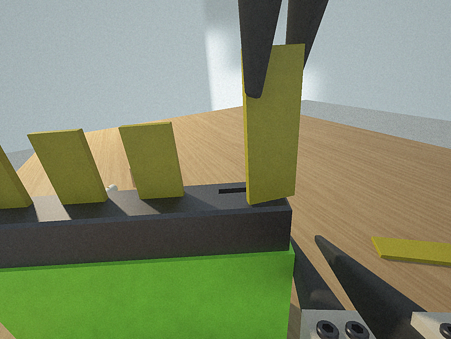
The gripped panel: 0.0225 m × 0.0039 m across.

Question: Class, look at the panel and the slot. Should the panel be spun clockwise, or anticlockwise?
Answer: clockwise

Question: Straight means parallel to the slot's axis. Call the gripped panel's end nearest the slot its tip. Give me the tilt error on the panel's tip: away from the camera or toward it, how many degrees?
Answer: Toward the camera, 2°

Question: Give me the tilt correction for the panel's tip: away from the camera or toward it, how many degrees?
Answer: Away from the camera, 2°

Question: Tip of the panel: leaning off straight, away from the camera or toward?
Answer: Toward

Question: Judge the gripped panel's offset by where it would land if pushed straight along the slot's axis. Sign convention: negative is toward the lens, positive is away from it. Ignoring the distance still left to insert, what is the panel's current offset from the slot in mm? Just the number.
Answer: -9

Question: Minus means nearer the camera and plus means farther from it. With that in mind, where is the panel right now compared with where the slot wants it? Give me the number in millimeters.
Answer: -9 mm

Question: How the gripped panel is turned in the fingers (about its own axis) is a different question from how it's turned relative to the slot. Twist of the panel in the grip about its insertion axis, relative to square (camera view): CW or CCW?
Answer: CW

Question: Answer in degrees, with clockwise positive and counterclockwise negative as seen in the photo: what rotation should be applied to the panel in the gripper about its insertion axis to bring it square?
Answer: -27°

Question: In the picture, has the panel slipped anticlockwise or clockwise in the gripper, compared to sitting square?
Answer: clockwise

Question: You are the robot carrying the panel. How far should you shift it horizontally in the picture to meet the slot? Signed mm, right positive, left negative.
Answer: -14 mm
